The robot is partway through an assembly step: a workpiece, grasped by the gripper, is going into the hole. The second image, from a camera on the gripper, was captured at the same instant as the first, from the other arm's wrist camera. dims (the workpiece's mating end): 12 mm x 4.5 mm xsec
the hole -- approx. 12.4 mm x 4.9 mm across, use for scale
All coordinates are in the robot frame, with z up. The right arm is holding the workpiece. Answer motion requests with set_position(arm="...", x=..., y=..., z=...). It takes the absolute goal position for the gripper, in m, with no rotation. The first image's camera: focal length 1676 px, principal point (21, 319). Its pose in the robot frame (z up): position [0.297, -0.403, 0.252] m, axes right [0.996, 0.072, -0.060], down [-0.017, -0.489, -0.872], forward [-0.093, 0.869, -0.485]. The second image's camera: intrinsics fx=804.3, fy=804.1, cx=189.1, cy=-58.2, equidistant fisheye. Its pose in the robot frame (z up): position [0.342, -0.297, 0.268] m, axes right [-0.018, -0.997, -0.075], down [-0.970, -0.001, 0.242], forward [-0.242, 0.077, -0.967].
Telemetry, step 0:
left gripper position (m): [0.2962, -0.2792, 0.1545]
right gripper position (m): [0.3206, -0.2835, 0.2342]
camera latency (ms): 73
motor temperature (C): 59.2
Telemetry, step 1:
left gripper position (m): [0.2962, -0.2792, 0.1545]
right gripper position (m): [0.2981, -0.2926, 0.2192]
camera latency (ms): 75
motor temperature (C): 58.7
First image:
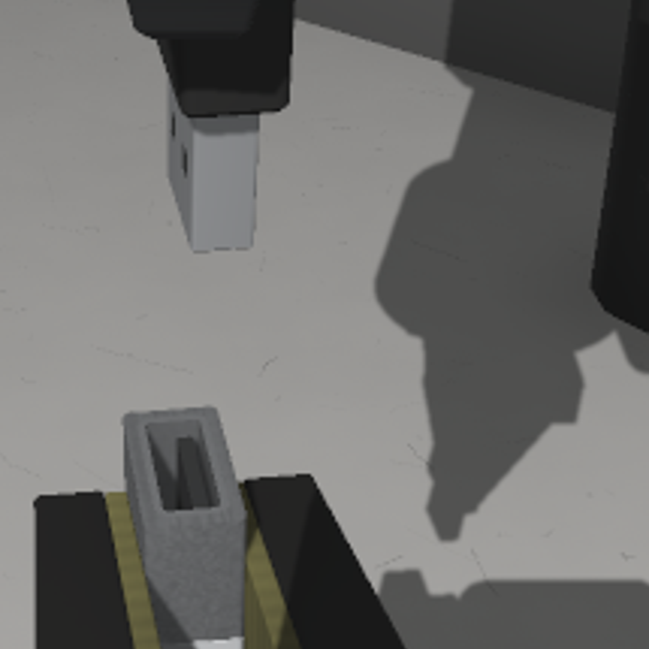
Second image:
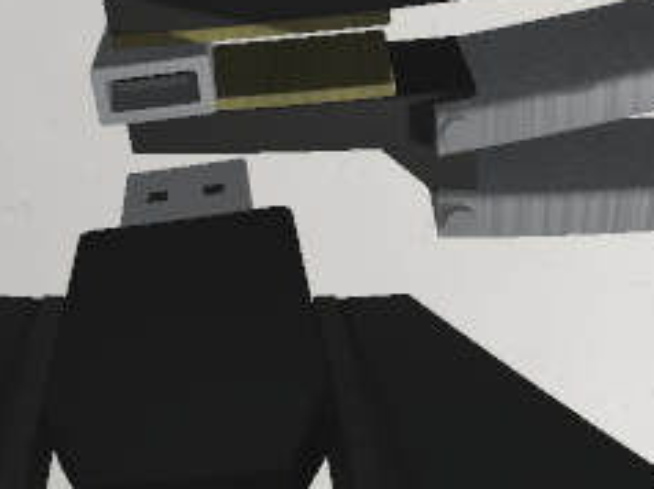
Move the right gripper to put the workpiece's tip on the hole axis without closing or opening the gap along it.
set_position(arm="right", x=0.2961, y=-0.2873, z=0.2195)
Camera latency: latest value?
75 ms
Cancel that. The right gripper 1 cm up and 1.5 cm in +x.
set_position(arm="right", x=0.3131, y=-0.2926, z=0.2292)
